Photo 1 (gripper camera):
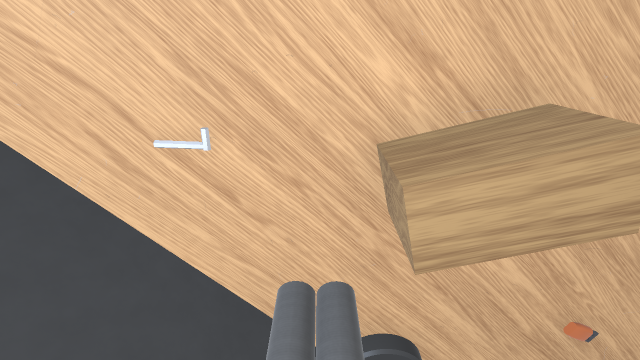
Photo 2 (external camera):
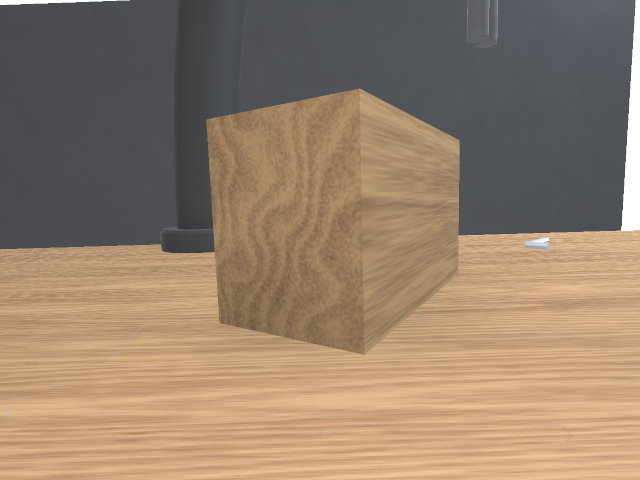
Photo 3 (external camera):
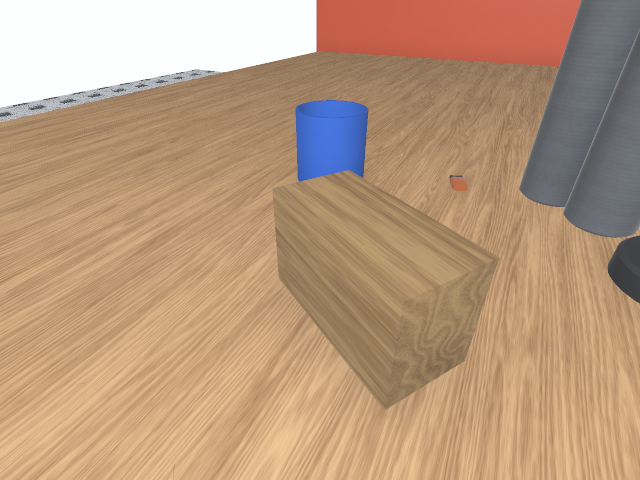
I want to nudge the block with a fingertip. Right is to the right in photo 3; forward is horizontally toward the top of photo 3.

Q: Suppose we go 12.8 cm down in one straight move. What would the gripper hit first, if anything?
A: Nothing
